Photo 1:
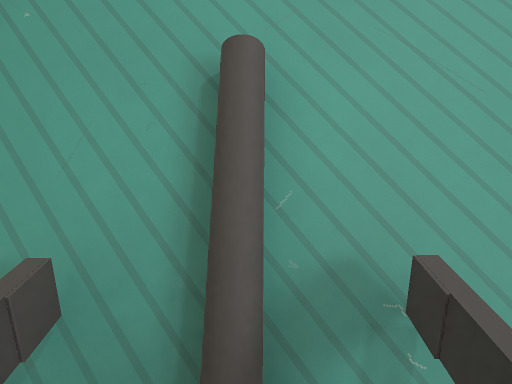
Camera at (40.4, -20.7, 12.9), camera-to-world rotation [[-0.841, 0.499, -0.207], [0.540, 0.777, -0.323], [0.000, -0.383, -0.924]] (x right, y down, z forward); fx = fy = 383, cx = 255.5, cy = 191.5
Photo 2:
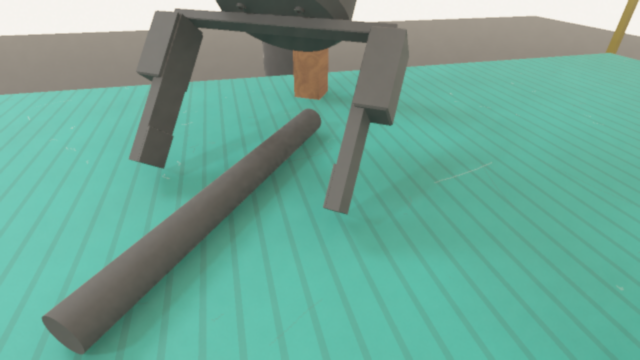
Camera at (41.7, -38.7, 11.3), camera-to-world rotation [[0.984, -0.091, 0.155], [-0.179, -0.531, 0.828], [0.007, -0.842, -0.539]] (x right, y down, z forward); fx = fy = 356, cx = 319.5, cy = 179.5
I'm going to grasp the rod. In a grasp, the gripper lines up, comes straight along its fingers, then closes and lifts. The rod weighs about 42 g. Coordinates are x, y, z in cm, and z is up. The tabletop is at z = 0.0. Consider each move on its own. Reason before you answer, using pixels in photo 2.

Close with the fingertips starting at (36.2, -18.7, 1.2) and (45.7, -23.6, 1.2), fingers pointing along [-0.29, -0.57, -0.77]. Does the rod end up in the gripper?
Open fingertips: (169, 153) and (343, 183)
Their height above the table: 1.2 cm
Way in: clear.
The fingers overlap it by 1.6 cm from their tips.
Width at the pads: 1.7 cm
Once gripped, the pads press on it about 10° from head-on.
Weight: about 42 g
Center of mass: (235, 185)
The pads can hold that.
Answer: Yes

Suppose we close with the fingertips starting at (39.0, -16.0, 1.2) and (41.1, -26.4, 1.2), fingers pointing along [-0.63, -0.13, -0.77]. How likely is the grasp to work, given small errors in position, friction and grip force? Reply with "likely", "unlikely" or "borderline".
Open fingertips: (218, 131) and (254, 228)
Their height above the table: 1.2 cm
Way in: clear.
The fingers overlap it by 1.6 cm from their tips.
They meet a corner or a slope.
That's too steep for friction to hold.
Answer: unlikely
